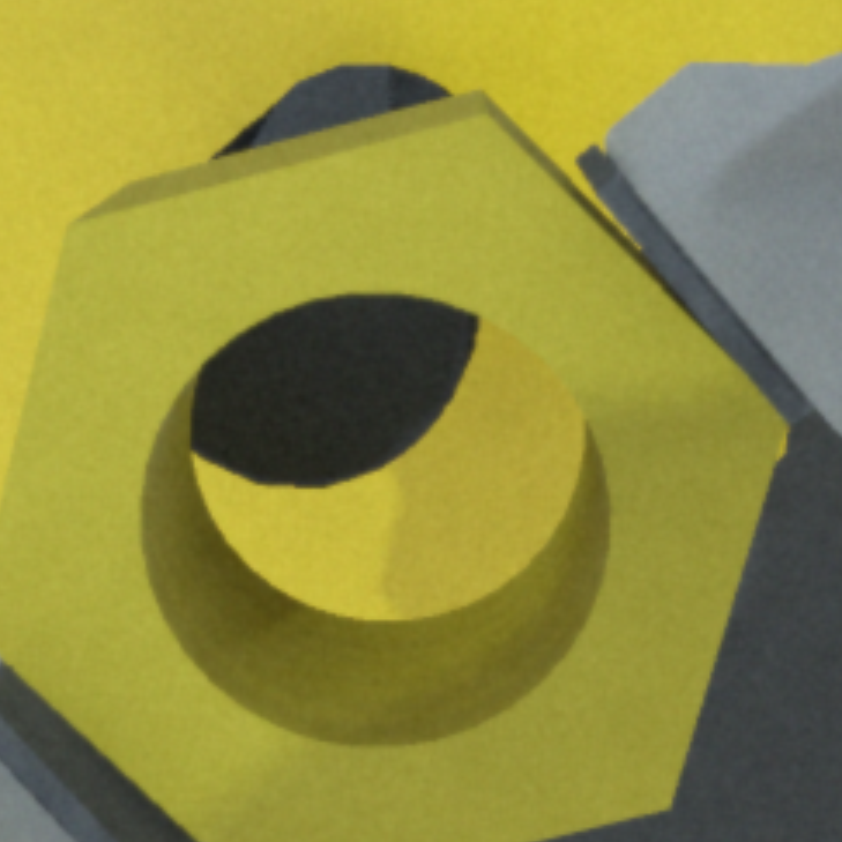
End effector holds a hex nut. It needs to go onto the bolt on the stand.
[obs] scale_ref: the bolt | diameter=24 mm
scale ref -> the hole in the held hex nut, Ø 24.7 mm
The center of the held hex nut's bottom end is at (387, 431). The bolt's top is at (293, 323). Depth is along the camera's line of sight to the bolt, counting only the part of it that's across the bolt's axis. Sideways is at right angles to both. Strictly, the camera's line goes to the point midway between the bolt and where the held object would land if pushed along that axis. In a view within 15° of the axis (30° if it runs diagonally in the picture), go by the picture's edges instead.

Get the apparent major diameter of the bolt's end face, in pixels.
331 px

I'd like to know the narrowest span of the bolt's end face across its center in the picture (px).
316 px

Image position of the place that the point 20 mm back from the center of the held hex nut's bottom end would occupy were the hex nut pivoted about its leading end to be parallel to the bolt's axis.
(349, 545)

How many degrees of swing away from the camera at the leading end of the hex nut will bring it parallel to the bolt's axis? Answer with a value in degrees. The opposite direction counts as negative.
-5

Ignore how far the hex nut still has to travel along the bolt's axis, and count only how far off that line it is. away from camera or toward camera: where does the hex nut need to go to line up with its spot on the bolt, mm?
toward camera, 2 mm

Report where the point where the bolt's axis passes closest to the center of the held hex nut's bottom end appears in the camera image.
(277, 349)

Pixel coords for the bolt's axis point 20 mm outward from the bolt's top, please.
(241, 411)

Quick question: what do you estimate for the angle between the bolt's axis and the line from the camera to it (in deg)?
16 degrees

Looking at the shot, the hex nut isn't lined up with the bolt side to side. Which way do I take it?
Left

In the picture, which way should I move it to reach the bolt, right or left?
left

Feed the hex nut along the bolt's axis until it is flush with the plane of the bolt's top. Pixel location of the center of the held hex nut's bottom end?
(397, 401)

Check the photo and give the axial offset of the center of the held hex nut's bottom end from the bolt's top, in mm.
7 mm

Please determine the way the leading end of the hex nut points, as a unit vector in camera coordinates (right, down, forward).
[0.00, -0.16, 0.99]

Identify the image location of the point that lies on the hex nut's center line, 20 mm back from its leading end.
(375, 521)
